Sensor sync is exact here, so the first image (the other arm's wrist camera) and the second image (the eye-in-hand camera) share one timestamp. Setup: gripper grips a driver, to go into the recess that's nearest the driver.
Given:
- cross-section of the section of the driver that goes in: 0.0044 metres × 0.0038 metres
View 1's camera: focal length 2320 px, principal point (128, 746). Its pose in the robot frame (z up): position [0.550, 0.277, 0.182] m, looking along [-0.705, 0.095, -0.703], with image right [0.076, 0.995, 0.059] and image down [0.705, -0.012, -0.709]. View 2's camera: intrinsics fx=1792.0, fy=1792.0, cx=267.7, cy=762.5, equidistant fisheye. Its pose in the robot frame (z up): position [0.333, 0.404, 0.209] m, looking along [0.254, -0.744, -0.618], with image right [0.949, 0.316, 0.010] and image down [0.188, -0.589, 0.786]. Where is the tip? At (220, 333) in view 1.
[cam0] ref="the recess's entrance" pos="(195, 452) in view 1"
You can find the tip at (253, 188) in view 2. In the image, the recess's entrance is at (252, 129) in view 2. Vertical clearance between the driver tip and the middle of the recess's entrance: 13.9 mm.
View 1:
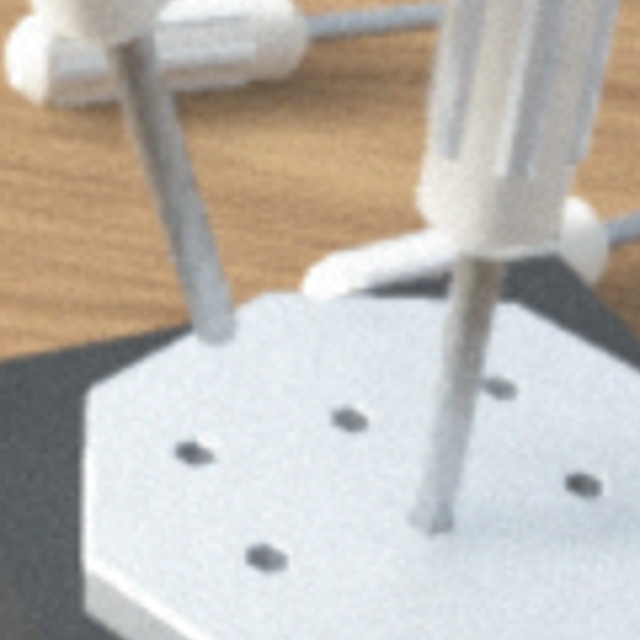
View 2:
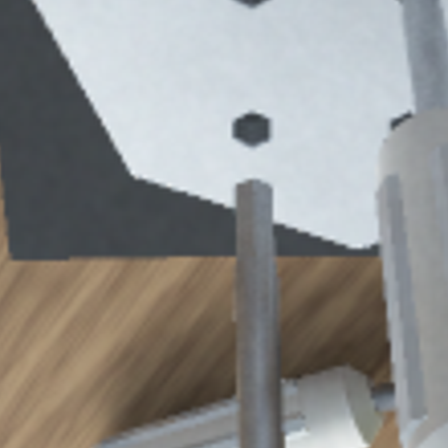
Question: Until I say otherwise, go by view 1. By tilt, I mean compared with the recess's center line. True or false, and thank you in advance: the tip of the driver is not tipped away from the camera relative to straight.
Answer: False
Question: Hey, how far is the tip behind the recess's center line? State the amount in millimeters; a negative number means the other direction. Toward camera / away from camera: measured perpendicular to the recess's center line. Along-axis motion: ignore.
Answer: 0.6
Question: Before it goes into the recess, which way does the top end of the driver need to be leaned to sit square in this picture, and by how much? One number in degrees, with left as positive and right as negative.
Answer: -17°
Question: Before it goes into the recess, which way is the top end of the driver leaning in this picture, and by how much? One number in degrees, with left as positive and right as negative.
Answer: 17°
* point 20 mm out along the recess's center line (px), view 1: (212, 282)
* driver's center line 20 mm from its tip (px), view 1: (169, 174)
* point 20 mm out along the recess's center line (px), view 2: (253, 232)
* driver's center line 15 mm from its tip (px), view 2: (257, 310)
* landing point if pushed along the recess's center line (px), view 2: (252, 119)
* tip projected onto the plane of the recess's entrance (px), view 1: (208, 449)
